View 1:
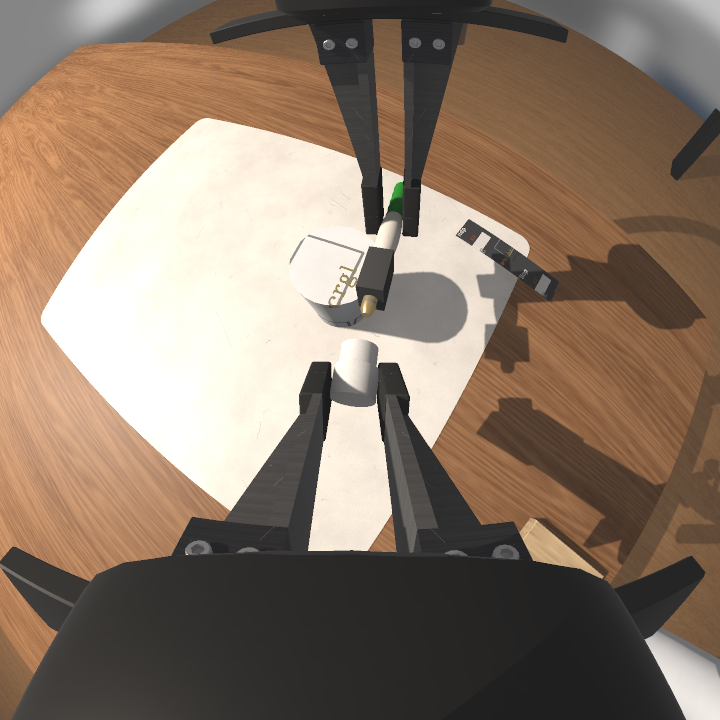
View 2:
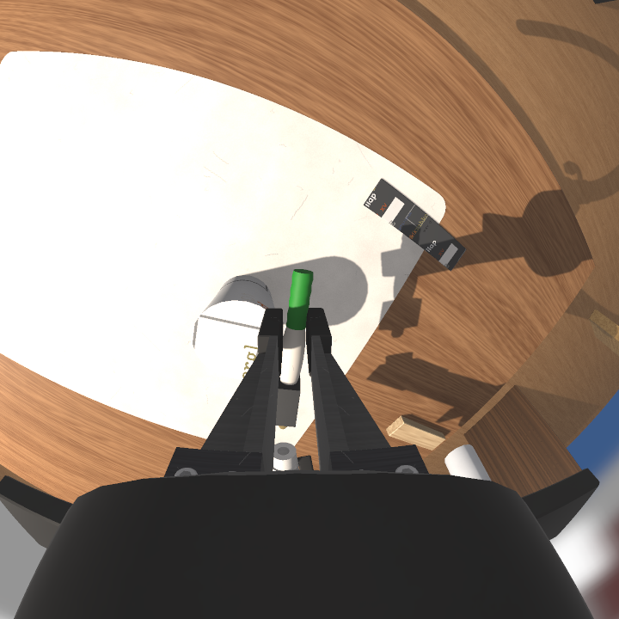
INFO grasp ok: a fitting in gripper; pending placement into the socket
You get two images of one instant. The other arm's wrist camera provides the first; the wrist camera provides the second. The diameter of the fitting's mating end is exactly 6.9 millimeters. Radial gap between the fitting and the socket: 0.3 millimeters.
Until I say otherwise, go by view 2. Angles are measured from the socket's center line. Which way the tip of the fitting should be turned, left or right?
It should be turned to the right.
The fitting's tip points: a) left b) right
a
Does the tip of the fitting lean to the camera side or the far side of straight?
It leans to the far side, by 2°.
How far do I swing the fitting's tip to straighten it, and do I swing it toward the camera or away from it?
2°, toward the camera
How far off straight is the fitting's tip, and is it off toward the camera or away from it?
2°, away from the camera
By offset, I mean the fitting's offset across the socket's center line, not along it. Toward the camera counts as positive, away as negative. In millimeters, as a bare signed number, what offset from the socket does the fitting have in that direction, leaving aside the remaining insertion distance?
-2.6
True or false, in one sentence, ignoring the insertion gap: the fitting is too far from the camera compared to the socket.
True, it is too far from the camera.
